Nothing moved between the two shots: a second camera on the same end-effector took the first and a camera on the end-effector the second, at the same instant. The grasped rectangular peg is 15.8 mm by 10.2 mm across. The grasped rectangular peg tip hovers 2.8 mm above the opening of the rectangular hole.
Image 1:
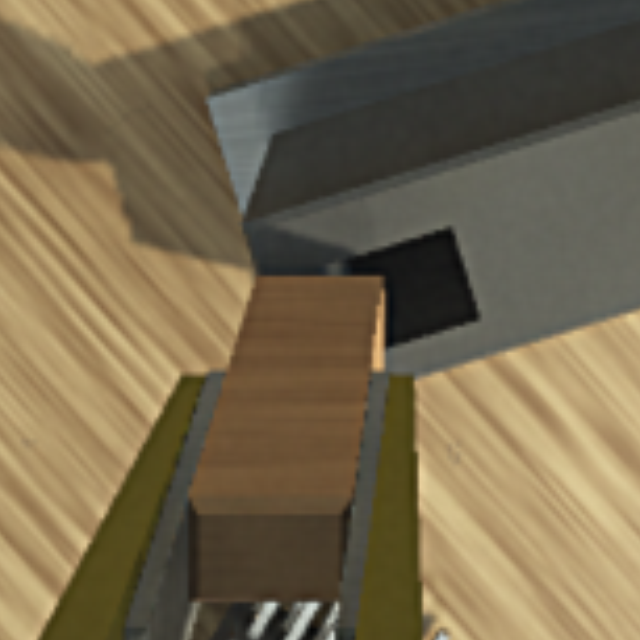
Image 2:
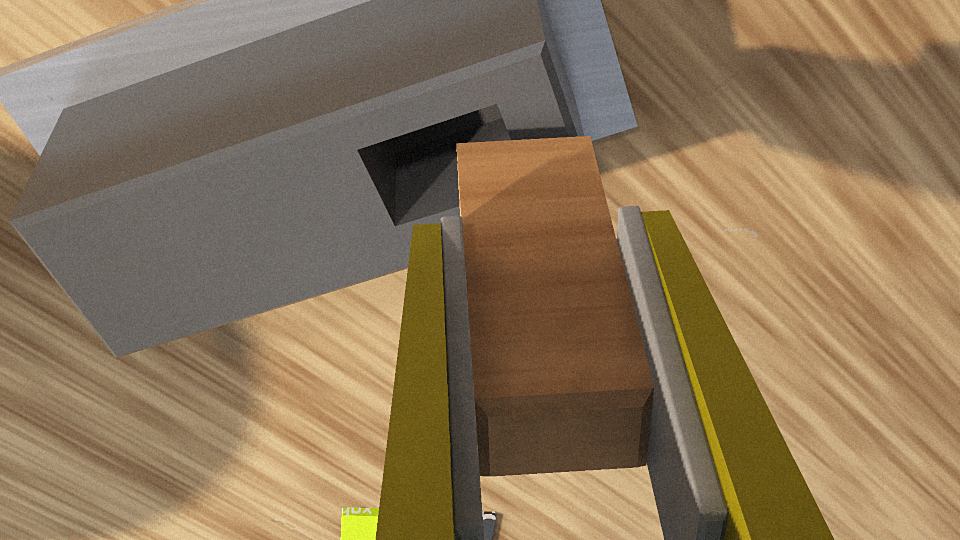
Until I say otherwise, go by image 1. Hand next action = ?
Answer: Turn the grasped rectangular peg 17° counterclockwise, as seen from its back end. Move the grasped rectangular peg 9.3 mm right and 2.3 mm to the near side. Then push it straight in.

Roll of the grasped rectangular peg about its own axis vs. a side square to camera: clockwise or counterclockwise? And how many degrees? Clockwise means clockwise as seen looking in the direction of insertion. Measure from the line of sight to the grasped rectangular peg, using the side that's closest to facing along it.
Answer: 12° counterclockwise
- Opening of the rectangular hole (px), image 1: (398, 293)
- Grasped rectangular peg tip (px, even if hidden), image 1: (320, 311)
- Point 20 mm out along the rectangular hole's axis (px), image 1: (388, 385)
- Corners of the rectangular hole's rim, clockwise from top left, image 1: (316, 268), (452, 225), (481, 319), (345, 361)
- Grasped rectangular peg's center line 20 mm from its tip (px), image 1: (300, 406)
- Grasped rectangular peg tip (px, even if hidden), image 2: (522, 170)
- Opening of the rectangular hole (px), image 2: (444, 167)
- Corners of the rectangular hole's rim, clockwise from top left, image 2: (356, 149), (497, 103), (528, 184), (395, 226)
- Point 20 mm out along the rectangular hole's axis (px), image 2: (449, 267)
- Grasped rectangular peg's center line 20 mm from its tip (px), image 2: (538, 273)
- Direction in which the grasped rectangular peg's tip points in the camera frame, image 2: [-0.05, -0.62, 0.78]
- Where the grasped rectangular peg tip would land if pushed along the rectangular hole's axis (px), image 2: (520, 157)
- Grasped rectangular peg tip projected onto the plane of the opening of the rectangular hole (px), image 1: (323, 300)
